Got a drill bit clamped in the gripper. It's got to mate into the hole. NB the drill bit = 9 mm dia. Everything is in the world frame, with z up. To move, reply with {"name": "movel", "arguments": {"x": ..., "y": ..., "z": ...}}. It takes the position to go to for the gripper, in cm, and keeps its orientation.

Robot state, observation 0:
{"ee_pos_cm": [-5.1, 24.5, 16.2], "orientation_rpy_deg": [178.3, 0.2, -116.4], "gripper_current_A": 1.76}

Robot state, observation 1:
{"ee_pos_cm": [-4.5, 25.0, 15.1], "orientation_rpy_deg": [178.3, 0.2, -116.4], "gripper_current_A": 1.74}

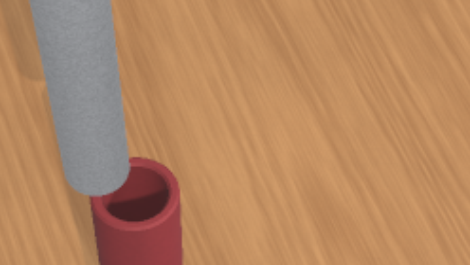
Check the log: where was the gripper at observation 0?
[-5.1, 24.5, 16.2]
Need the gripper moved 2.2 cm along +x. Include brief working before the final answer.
Now at [-4.5, 25.0, 15.1]
Move by [2.2, 0.0, 0.0]
x: -4.5 + 2.2 = -2.3
y: 25.0 + 0.0 = 25.0
z: 15.1 + 0.0 = 15.1
Answer: {"name": "movel", "arguments": {"x": -2.3, "y": 25.0, "z": 15.1}}
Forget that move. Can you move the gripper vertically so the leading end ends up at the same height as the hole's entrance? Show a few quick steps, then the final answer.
Now at [-4.5, 25.0, 15.1]
Move by [0.0, 0.0, -0.7]
x: -4.5 + 0.0 = -4.5
y: 25.0 + 0.0 = 25.0
z: 15.1 - 0.7 = 14.4
Answer: {"name": "movel", "arguments": {"x": -4.5, "y": 25.0, "z": 14.4}}
